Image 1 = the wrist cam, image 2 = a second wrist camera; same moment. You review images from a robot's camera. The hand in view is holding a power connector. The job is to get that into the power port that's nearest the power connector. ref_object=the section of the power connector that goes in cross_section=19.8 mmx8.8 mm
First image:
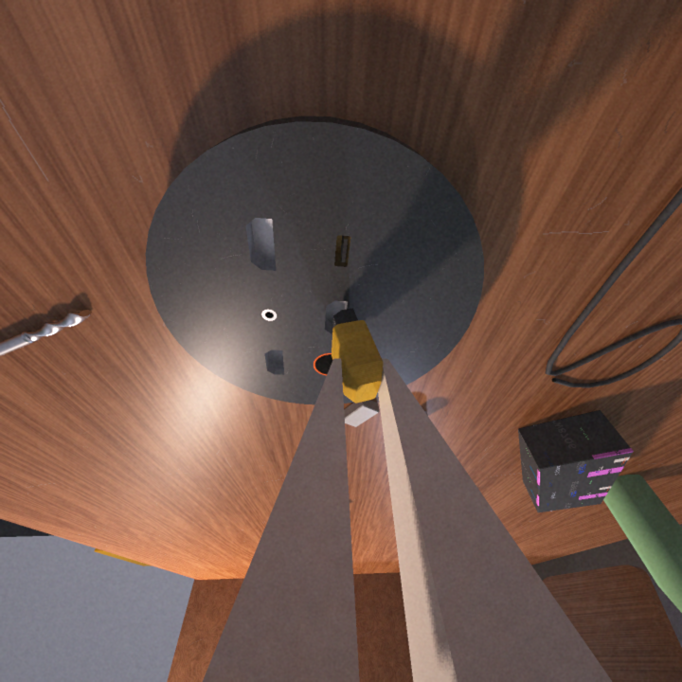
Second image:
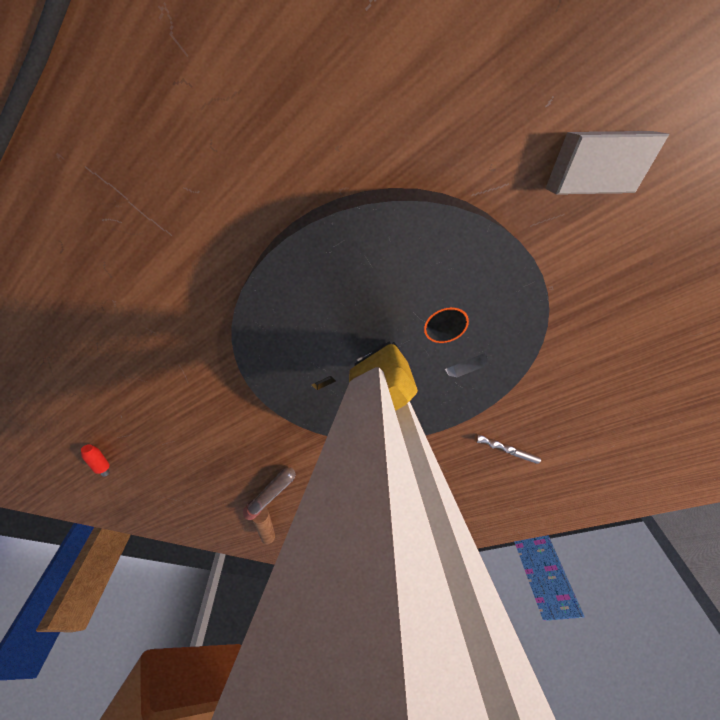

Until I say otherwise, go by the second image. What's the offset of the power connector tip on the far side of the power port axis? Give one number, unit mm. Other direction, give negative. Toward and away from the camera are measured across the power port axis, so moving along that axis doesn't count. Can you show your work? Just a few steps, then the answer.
The second image: tip at (377, 359), power port at (379, 357)
The first image: tip at (341, 323), power port at (335, 318)
Let g be the gap along the axis, d the offset away from the second image's camera, and s the offset to the right in the second image
s ≈ -1.3 mm
In the second image it looks 0.8 mm out along the axis: 0.69 g + 0.72 d + 0.01 s = 0.8
In the first image it looks 2.5 mm out along the axis: 0.64 g - 0.39 d + 0.66 s = 2.5
Solving: g = 3.7 mm, d = -2.5 mm
So: -2.5

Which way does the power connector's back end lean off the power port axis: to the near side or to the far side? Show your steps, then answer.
If it were straight, the power connector would be seen about 44° from end-on
It's seen about 27° from end-on
Its back end leans 44 - 27 = 17° to the near side, so its tip points to the far side
So: Near side
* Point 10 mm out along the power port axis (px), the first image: (335, 332)
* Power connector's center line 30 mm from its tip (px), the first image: (362, 379)
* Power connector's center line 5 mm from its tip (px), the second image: (377, 364)
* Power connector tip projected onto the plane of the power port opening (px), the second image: (376, 353)
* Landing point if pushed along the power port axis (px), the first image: (341, 318)

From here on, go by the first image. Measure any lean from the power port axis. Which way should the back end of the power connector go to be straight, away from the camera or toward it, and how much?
Toward the camera, 10 degrees.

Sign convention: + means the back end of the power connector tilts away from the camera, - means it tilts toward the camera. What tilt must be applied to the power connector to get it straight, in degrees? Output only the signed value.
-10

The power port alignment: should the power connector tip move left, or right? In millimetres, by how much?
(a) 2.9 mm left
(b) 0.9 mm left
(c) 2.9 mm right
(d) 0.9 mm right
a

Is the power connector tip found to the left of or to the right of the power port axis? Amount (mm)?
Right, 2.9 mm
